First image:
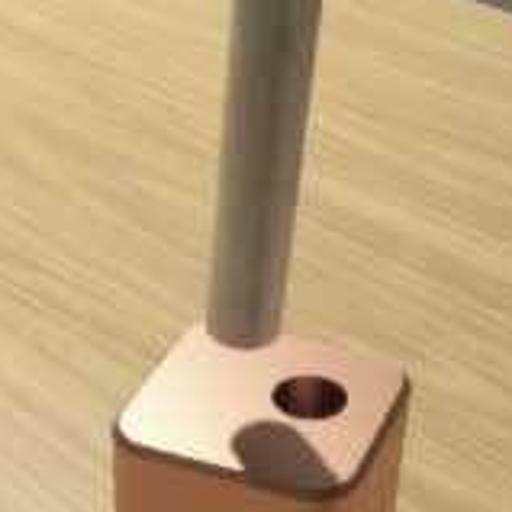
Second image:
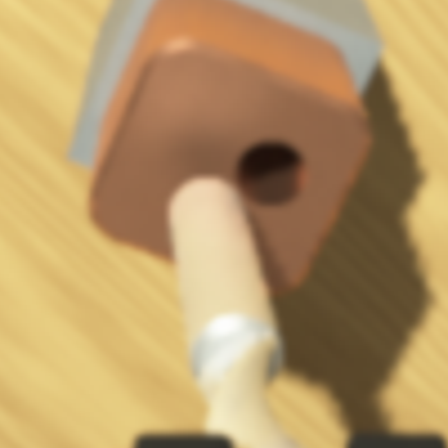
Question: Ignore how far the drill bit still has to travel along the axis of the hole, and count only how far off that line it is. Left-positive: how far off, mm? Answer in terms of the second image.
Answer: 10 mm

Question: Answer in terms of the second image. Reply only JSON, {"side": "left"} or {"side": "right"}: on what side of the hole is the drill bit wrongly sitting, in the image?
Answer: {"side": "left"}

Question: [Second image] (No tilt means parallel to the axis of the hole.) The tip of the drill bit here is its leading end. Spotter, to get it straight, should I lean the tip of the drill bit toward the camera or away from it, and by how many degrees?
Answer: Toward the camera, 3°

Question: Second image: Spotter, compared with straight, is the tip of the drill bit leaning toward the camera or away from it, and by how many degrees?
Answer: Away from the camera, 3°

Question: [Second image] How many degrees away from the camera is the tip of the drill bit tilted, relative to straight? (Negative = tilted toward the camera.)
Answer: 3°

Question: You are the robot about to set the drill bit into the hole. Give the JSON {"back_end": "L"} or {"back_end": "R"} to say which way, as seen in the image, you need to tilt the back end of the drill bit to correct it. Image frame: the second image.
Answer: {"back_end": "L"}
